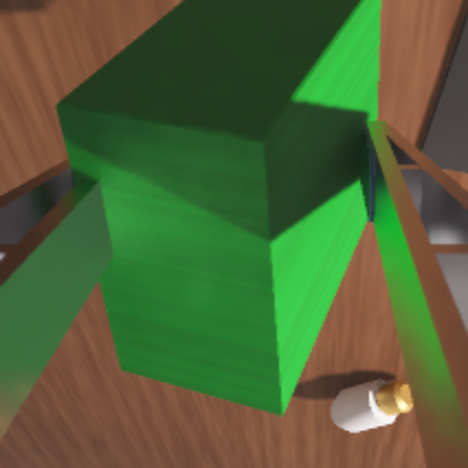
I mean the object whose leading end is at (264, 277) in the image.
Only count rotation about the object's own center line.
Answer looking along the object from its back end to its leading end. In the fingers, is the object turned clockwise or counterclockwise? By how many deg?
clockwise, 19.1°

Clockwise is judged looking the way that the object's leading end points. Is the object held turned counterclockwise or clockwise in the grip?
clockwise
